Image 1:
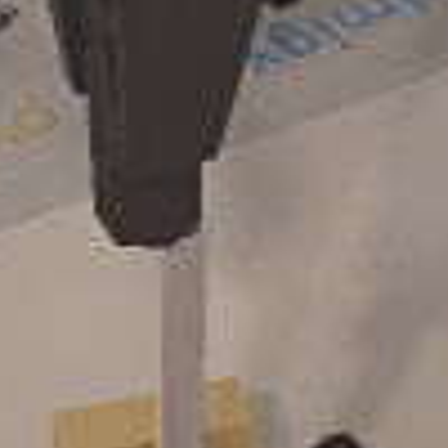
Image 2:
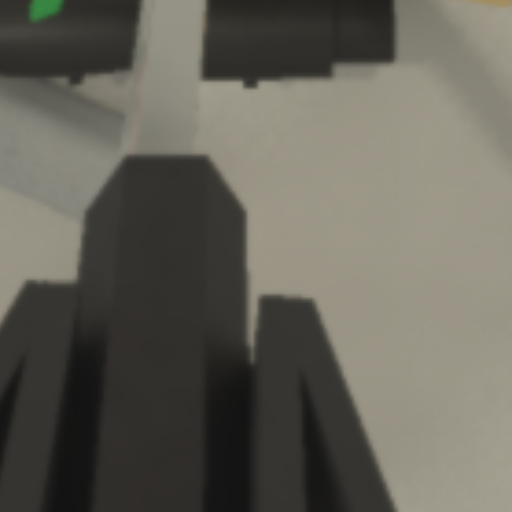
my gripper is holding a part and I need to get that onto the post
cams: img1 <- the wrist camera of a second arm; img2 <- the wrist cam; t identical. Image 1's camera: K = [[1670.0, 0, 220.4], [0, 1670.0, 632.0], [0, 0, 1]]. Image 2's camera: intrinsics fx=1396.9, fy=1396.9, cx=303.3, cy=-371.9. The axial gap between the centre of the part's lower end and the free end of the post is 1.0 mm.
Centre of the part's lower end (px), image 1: (148, 218)
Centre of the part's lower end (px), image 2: (165, 209)
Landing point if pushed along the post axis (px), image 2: (166, 201)
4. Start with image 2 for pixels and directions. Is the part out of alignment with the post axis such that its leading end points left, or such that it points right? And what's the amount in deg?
Left, 2°
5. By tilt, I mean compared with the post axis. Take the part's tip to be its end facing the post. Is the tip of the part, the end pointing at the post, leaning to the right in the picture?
No
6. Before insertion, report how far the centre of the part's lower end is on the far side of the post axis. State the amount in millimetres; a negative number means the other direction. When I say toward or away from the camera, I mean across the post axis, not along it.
-4.0
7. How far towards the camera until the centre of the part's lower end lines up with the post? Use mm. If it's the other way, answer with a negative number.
-4.0
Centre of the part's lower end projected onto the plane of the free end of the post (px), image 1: (148, 224)
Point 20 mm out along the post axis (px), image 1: (180, 97)
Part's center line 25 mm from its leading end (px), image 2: (153, 456)
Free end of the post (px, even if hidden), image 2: (147, 234)
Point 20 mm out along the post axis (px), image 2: (125, 424)
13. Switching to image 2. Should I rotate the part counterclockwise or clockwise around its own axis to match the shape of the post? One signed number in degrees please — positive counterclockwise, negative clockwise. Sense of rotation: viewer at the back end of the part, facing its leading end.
13
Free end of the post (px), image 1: (180, 224)
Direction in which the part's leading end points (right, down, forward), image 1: [0.00, 0.62, 0.79]
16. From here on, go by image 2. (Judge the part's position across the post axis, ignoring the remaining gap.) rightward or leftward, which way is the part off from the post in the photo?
rightward
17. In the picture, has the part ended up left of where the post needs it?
No
